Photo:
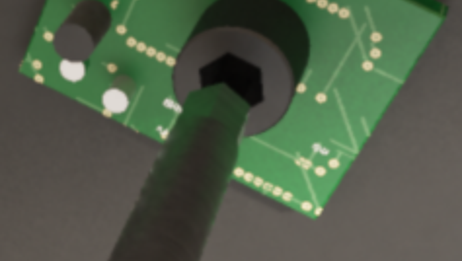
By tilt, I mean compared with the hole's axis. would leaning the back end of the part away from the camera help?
yes
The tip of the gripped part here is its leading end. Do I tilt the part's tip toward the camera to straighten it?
Yes.
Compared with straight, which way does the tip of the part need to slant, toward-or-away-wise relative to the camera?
Toward the camera
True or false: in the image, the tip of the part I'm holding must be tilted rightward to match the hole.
True
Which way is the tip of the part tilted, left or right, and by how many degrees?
Left, 2 degrees
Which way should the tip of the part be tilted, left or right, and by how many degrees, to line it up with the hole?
Right, 2 degrees
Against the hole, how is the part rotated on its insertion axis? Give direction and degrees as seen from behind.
Clockwise 17°
